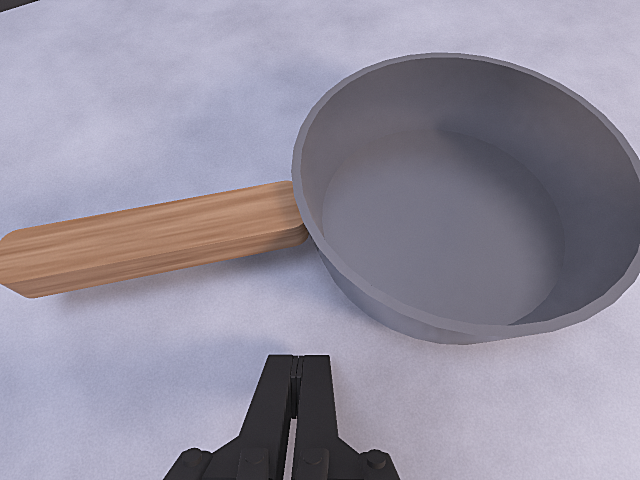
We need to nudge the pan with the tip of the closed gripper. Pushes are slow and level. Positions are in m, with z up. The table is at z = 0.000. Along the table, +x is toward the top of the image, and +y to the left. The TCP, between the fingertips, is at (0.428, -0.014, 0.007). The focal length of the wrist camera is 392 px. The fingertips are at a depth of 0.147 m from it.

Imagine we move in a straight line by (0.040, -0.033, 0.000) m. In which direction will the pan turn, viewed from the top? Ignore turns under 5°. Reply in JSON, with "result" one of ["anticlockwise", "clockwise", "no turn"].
{"result": "no turn"}

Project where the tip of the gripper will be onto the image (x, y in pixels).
(379, 275)

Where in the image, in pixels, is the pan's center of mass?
(428, 207)

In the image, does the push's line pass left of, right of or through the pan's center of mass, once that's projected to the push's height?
Through it
